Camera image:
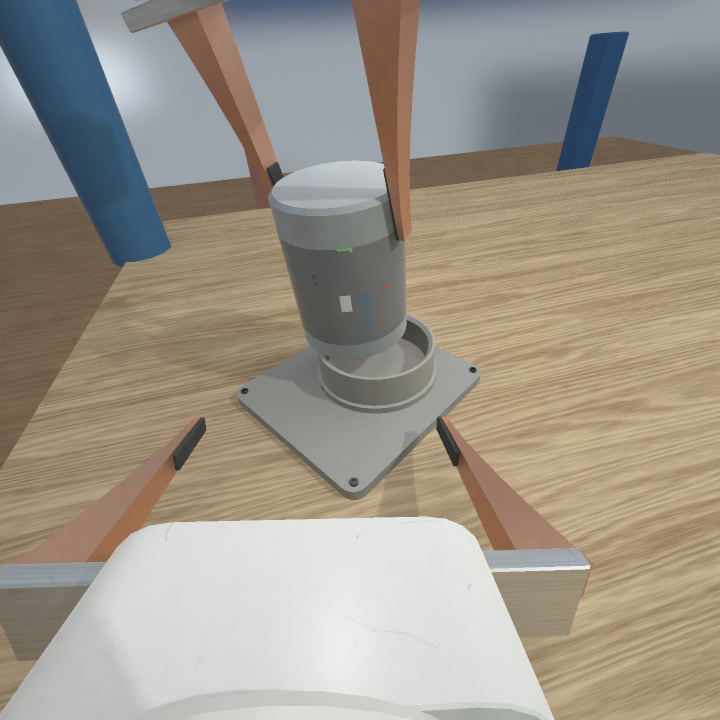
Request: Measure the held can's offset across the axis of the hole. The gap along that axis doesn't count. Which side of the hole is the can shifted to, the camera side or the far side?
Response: The far side, 9 mm.
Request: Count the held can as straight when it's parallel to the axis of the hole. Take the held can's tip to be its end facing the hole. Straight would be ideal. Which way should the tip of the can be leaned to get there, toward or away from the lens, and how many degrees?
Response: Toward the lens, 5°
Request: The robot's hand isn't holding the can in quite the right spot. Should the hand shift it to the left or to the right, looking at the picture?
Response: It should shift it to the right.
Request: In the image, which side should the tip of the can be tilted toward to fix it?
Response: Left
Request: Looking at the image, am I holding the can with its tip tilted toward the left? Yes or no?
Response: No
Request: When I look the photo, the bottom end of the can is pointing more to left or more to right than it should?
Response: right
